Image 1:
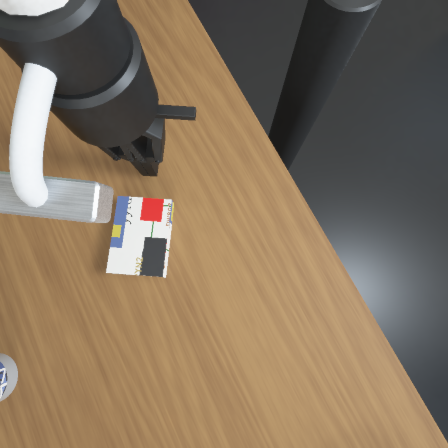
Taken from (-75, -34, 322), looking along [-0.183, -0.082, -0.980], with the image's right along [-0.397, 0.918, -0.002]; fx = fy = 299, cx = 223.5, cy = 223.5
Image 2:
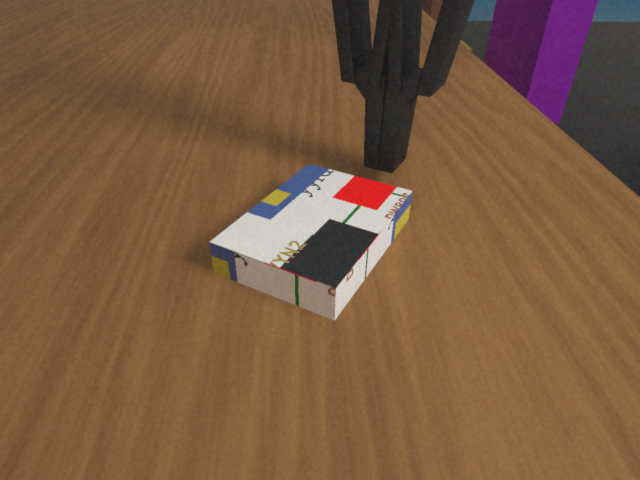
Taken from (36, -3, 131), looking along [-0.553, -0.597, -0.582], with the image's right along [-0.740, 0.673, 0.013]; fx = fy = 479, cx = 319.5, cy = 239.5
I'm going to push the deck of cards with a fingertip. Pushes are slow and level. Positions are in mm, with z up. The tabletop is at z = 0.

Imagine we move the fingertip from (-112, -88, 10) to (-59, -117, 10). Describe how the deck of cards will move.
It slides, and turns clockwise by about 30° (seen from above).
